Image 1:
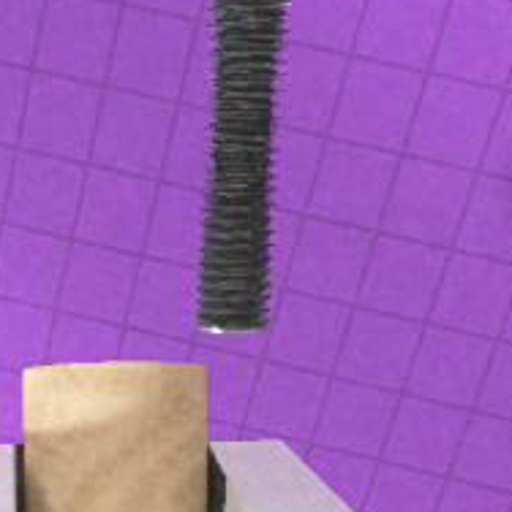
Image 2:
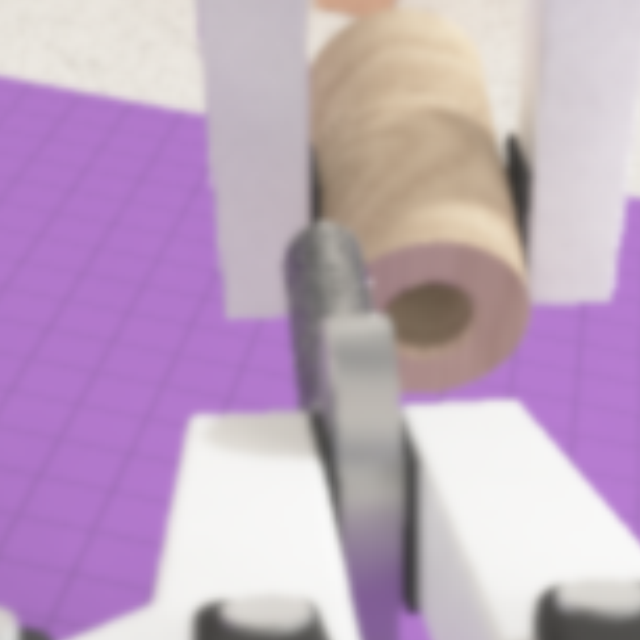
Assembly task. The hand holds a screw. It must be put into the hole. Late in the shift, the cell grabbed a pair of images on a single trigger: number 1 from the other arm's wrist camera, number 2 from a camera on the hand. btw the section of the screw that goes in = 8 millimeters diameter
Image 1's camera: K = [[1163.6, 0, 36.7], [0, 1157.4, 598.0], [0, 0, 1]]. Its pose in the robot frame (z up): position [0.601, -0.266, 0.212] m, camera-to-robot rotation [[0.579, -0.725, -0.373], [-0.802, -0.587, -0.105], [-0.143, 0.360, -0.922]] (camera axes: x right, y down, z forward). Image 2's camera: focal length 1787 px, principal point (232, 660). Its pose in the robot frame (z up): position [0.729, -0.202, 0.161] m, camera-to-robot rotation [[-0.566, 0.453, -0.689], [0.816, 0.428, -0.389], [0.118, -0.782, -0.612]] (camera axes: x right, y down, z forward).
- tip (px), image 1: (231, 328)
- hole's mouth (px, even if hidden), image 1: (114, 370)
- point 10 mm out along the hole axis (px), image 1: (113, 280)
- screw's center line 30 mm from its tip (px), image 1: (249, 7)
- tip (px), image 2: (322, 259)
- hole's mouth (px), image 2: (429, 320)
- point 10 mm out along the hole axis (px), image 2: (440, 389)
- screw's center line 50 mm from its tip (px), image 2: (366, 546)
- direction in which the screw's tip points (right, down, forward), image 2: [-0.03, -0.61, 0.79]
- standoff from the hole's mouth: 3.2 mm
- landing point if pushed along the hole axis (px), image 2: (320, 237)
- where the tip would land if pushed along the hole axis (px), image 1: (231, 359)
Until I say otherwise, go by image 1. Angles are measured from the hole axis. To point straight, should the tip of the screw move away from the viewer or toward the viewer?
toward
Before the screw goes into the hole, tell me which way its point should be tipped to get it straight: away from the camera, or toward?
Toward
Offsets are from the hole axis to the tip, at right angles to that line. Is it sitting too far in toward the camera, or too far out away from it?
Too far in toward the camera
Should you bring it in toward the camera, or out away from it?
Out away from it
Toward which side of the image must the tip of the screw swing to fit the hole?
Right
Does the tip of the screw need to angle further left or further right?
Further right
